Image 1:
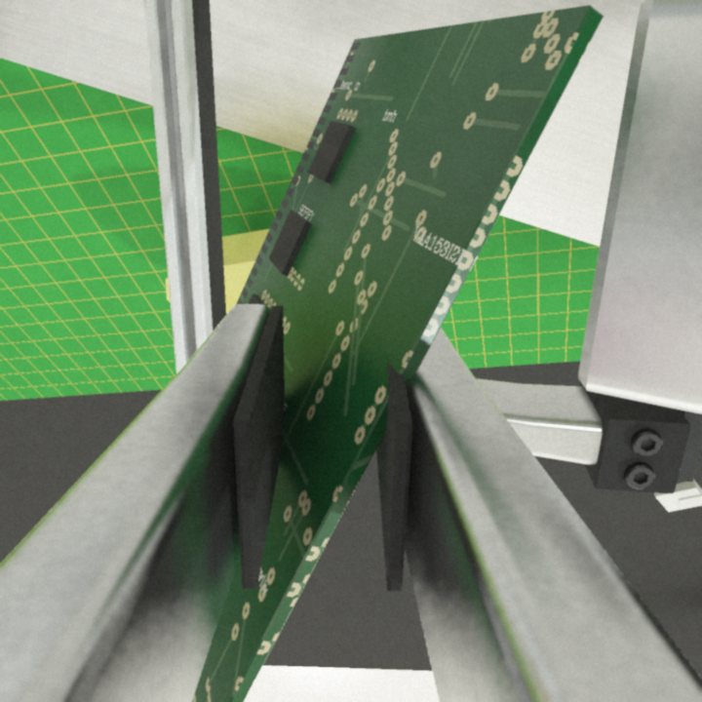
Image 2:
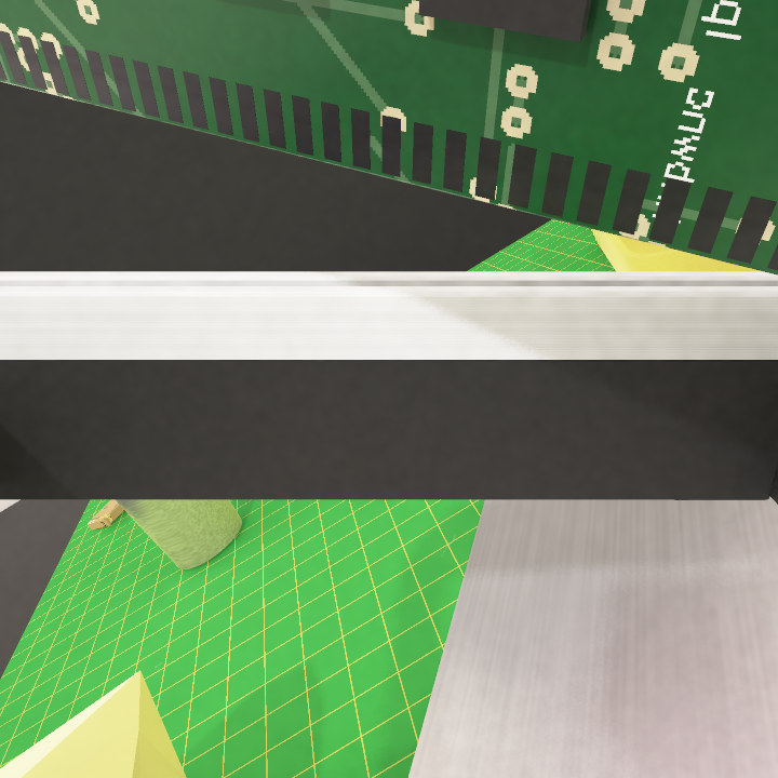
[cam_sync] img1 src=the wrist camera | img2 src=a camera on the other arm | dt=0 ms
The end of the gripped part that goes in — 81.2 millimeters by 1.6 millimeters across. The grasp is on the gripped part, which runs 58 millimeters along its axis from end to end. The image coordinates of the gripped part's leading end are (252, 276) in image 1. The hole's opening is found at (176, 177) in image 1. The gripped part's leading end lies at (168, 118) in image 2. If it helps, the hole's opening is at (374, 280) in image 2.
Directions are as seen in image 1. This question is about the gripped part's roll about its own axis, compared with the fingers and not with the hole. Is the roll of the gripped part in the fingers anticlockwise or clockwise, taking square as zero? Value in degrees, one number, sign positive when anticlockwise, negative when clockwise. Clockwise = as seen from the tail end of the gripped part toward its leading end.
-26
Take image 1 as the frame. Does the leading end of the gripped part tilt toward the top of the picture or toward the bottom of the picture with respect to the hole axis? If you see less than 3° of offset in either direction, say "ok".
ok
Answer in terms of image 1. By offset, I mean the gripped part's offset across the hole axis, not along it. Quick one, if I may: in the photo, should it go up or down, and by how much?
Up, 14.1 mm
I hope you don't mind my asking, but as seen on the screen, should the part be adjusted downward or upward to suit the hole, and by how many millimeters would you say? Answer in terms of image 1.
Upward, 14.1 mm
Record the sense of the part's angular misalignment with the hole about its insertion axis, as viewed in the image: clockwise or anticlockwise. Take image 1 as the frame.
clockwise
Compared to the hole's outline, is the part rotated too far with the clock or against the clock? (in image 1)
with
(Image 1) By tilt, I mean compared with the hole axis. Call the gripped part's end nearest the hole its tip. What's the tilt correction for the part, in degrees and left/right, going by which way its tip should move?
18° right
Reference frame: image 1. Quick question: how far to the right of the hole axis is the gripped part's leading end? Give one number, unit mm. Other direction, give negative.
15.4
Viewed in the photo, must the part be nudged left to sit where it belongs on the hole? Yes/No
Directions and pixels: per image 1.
Yes
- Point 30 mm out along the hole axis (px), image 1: (126, 206)
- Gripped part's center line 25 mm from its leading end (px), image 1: (286, 326)
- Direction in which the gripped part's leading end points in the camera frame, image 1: [-0.31, -0.37, 0.88]
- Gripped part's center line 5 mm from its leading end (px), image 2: (151, 42)
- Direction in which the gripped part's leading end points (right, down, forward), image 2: [0.00, 0.70, 0.71]
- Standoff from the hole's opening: 17.0 mm
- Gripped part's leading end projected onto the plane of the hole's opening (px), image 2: (197, 345)
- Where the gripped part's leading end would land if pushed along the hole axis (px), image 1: (264, 252)
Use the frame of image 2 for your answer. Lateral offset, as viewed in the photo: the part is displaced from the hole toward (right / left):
Left
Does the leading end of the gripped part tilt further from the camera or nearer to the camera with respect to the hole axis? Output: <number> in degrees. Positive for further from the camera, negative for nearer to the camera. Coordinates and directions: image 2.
18
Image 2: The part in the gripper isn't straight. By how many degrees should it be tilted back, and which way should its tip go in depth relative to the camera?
18°, tip toward the camera
